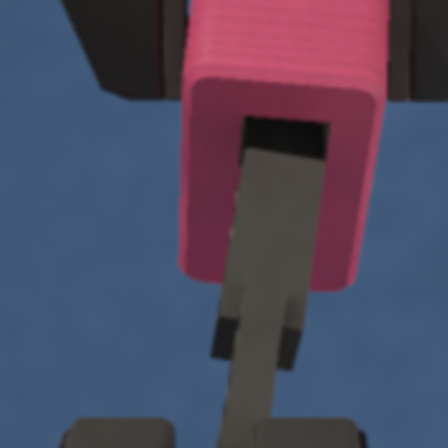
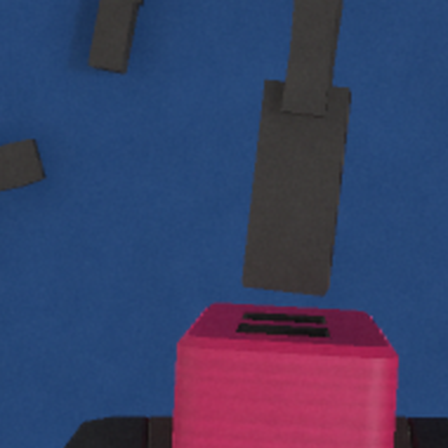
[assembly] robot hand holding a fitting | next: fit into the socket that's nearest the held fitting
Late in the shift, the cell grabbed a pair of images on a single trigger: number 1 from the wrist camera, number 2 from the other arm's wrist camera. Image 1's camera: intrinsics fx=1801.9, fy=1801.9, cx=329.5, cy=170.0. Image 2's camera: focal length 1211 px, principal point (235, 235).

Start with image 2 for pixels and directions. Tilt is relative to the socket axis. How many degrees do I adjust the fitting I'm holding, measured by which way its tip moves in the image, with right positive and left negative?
4°
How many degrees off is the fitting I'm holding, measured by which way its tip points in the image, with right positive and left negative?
-4°
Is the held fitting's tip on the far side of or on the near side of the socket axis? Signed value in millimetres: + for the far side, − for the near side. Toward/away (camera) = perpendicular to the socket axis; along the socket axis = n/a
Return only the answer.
-0.1
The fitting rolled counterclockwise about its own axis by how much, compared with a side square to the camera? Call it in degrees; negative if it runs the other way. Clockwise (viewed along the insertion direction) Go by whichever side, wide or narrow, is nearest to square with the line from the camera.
-4
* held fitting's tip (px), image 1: (281, 176)
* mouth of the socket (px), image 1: (283, 145)
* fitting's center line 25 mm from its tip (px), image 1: (248, 390)
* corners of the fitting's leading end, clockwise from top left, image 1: (247, 147), (323, 161), (312, 203), (239, 191)
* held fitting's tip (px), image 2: (286, 289)
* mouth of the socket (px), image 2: (283, 330)
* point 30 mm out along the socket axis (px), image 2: (299, 26)
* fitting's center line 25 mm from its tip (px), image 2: (315, 37)
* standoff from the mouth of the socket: 4.1 mm
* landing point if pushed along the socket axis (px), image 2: (284, 330)
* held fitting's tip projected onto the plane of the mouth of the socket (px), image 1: (283, 144)
